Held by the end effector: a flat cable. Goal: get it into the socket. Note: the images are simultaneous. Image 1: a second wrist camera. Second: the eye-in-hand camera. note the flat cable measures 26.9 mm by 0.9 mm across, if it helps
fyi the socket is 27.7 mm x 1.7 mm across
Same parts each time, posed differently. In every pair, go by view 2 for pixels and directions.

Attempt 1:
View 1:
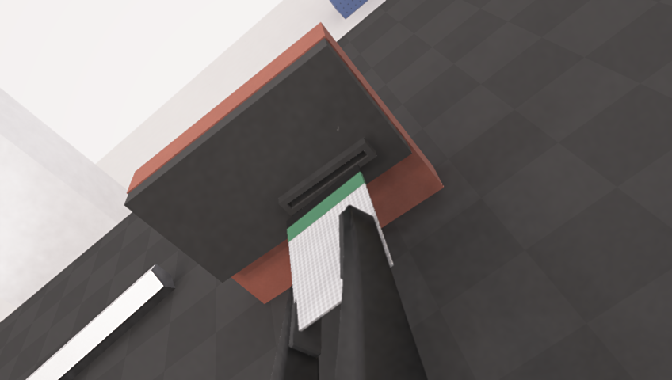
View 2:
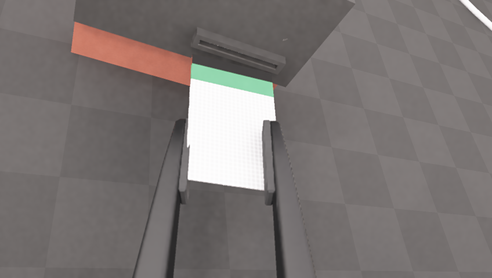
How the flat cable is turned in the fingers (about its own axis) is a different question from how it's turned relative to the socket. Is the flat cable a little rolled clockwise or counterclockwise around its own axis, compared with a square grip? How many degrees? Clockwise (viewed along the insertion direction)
19° clockwise

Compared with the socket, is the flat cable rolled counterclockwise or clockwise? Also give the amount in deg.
3° counterclockwise
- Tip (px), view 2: (232, 64)
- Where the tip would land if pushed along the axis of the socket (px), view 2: (233, 53)
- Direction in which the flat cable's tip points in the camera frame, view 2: [-0.03, -0.85, 0.53]

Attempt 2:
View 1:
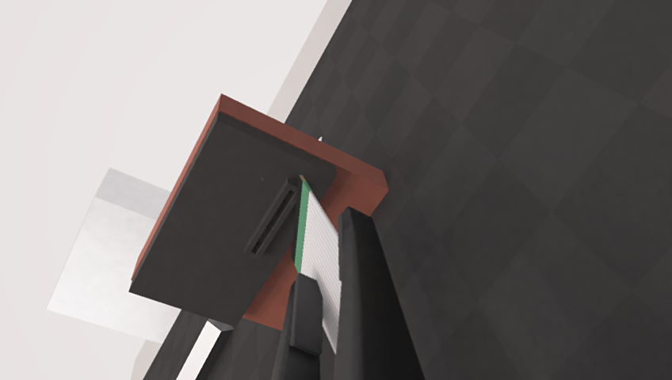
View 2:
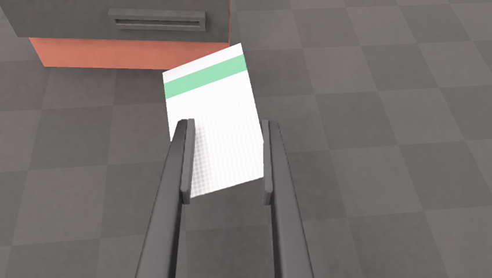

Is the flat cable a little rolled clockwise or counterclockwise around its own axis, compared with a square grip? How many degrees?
22° counterclockwise

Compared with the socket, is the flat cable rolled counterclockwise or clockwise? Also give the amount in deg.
23° counterclockwise
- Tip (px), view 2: (201, 59)
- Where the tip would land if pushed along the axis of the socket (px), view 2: (203, 23)
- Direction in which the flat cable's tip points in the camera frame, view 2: [-0.18, -0.89, 0.41]

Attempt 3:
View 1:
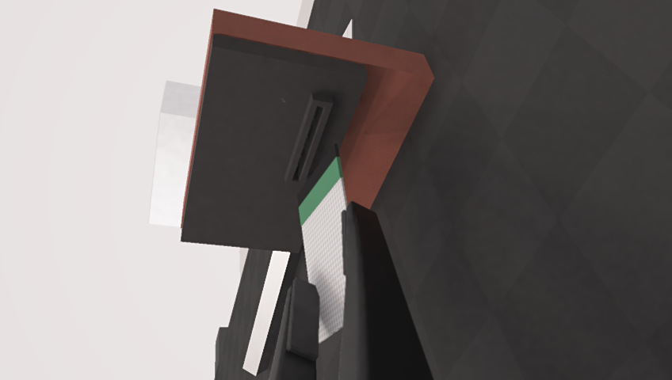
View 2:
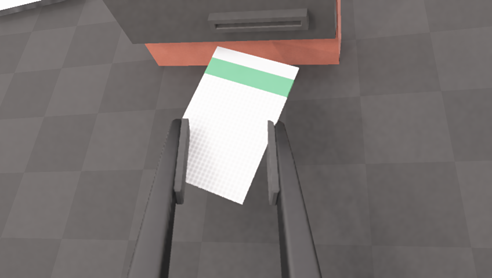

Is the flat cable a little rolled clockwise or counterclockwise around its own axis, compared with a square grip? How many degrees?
14° counterclockwise

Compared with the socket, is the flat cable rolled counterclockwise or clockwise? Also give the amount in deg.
4° clockwise
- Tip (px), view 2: (257, 57)
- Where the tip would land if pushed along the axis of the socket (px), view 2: (263, 26)
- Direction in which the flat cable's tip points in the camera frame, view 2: [0.39, -0.89, 0.25]

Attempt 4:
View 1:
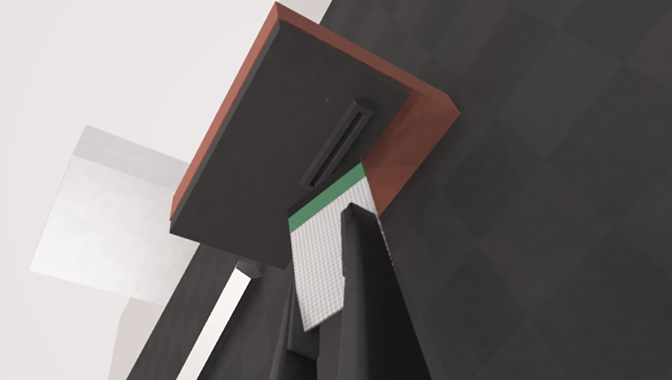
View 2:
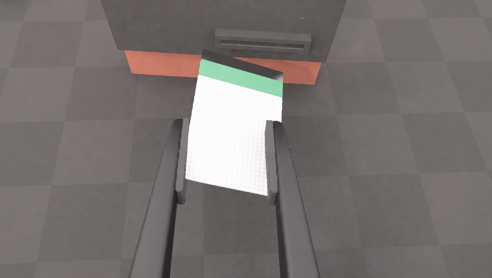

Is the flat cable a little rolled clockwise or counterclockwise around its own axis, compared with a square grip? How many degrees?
17° clockwise

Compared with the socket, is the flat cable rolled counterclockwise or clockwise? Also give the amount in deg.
17° clockwise
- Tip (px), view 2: (243, 61)
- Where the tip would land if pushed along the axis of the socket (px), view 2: (245, 38)
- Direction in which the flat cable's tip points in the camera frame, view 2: [0.08, -0.88, 0.47]
